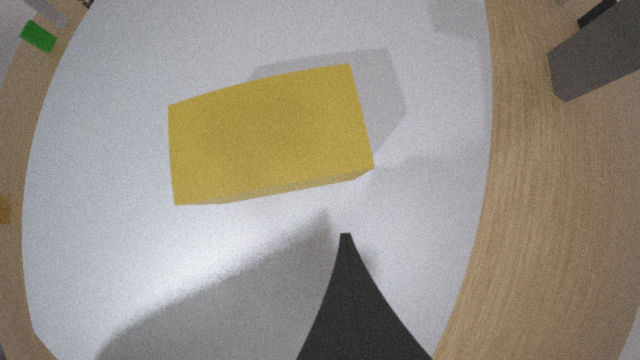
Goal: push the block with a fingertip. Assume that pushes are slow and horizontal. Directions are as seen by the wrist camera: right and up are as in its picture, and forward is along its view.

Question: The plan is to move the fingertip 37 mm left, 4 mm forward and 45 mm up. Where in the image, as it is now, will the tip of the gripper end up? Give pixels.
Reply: [280, 162]

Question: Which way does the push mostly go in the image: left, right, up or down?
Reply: up

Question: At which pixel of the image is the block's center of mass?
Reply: [271, 146]

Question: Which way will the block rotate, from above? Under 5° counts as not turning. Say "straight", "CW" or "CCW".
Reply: straight
